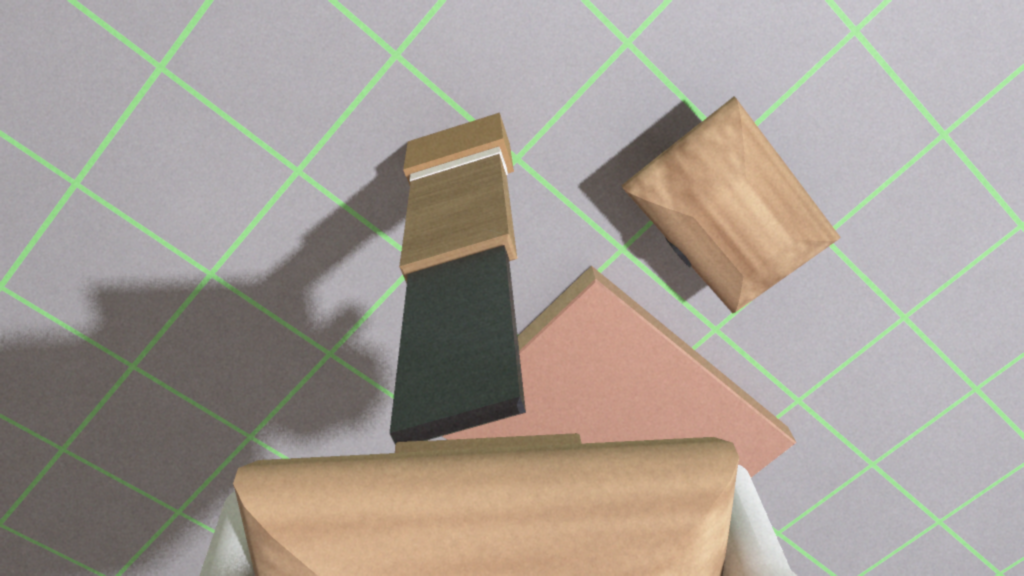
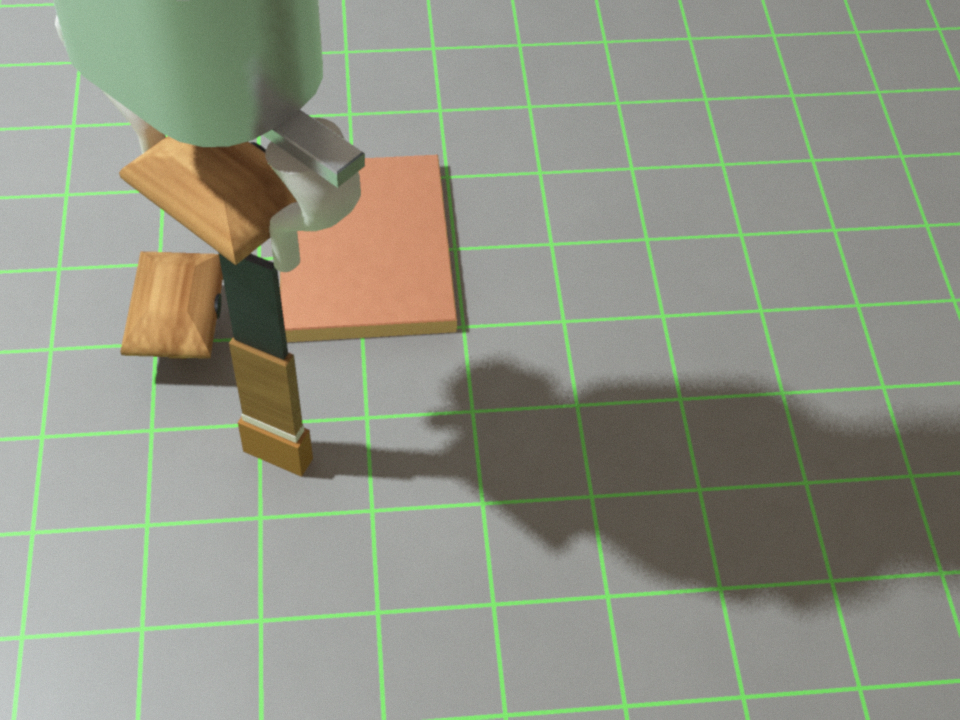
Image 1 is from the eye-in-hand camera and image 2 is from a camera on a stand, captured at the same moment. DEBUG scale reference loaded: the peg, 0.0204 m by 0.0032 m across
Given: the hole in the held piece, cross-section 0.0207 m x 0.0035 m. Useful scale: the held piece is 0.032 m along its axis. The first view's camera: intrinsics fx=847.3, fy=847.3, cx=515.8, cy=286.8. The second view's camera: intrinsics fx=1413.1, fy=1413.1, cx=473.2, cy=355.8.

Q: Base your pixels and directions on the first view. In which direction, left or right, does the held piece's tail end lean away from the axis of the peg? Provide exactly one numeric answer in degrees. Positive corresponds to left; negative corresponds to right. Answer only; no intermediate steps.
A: 0
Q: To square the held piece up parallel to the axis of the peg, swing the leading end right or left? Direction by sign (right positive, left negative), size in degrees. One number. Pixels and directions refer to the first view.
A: 0
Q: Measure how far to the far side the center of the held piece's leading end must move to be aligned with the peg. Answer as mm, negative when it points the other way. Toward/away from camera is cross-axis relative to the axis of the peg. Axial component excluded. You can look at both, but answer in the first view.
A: 3.0
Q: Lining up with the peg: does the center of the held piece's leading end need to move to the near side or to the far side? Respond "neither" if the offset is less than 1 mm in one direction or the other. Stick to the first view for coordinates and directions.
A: far side
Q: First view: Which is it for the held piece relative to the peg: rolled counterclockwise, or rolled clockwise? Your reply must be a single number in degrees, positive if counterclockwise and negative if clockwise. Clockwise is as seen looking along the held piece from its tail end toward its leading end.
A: -16
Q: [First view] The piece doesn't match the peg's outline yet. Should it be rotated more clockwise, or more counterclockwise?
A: It should be rotated more counterclockwise.
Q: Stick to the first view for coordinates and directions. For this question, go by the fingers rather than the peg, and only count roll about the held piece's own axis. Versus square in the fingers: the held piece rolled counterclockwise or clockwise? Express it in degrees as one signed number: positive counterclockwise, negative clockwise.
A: 0
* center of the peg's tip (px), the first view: (457, 426)
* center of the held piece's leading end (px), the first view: (488, 457)
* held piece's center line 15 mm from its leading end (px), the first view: (492, 540)
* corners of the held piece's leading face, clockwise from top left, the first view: (395, 440), (580, 431), (579, 474), (399, 483)
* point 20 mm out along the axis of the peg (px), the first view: (457, 525)
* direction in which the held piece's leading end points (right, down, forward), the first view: [-0.06, -0.48, 0.87]
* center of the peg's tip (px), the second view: (246, 254)
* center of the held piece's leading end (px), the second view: (227, 231)
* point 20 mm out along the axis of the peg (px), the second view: (240, 214)
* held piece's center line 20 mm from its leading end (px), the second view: (220, 188)
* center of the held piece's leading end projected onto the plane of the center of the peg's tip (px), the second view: (230, 252)
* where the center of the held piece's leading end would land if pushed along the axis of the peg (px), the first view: (486, 409)
